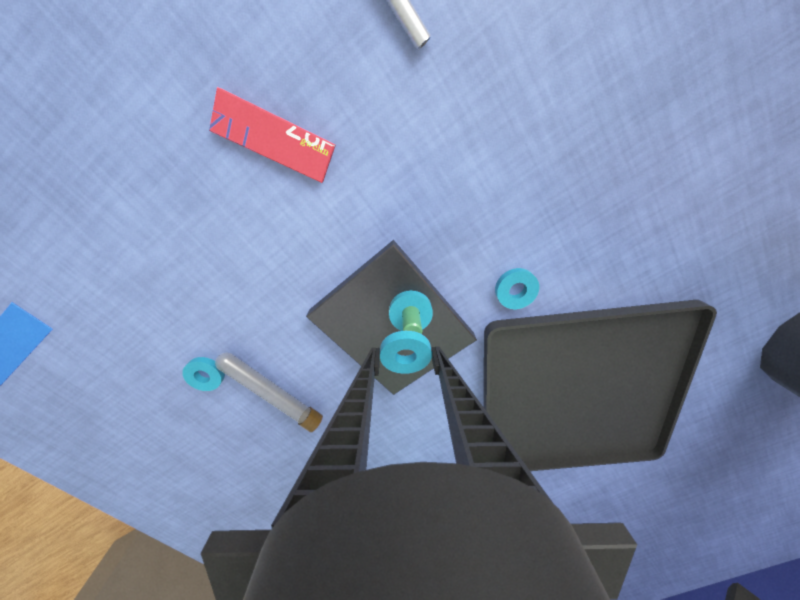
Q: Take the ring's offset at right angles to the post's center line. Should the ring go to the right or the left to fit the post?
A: It should go to the right.

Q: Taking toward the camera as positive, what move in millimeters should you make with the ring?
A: 3.3 mm

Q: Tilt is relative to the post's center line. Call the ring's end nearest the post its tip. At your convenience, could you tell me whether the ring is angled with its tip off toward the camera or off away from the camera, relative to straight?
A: Toward

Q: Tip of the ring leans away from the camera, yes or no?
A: No
